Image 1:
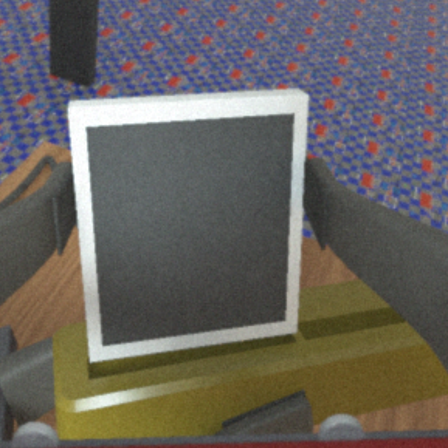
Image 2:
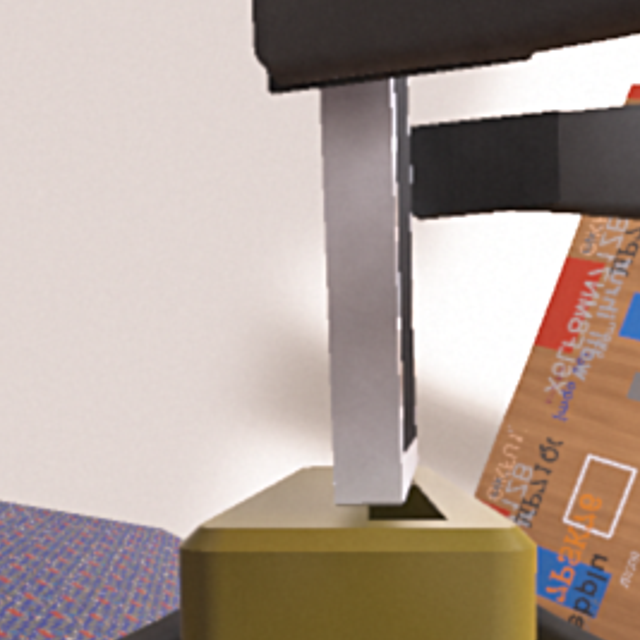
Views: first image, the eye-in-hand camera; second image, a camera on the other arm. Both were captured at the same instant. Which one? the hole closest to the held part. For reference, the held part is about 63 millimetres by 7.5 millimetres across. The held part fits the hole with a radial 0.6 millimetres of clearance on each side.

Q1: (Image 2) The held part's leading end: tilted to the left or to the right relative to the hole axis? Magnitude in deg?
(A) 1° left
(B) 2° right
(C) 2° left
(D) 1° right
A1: B

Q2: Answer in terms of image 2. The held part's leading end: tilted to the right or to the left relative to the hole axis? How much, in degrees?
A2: right, 2°

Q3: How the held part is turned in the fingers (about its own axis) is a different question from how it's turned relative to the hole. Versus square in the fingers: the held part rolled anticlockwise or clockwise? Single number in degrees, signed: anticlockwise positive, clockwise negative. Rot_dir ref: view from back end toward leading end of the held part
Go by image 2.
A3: 10

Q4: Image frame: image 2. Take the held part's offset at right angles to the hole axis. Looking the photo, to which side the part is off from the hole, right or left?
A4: Left

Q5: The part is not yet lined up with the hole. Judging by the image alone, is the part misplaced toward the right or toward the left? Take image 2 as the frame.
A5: Toward the left

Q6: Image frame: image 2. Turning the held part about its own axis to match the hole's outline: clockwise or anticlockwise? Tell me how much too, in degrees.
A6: anticlockwise, 5°

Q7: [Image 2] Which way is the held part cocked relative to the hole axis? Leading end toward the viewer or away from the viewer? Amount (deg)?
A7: away, 2°

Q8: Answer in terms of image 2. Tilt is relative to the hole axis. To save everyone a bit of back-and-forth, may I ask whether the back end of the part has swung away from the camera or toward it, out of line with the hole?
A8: Toward
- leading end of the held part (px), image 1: (194, 339)
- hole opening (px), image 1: (194, 350)
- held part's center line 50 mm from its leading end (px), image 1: (192, 189)
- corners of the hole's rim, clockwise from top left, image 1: (86, 358), (286, 324), (297, 341), (88, 379)
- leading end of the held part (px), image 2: (386, 479)
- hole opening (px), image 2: (398, 496)
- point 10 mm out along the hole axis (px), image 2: (398, 427)
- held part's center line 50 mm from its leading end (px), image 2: (376, 118)
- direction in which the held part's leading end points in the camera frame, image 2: [0.03, 0.99, 0.12]
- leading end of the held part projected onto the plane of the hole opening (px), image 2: (386, 496)
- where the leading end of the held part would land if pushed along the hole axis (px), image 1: (194, 346)

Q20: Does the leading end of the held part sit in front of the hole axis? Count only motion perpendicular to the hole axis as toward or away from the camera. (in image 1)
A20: no

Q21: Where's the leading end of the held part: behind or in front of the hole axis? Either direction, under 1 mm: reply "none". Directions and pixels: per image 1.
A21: behind

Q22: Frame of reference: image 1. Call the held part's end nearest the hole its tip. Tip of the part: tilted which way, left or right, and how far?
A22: 2° to the right

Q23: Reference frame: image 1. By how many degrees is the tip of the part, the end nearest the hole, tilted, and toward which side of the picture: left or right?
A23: 2° to the right
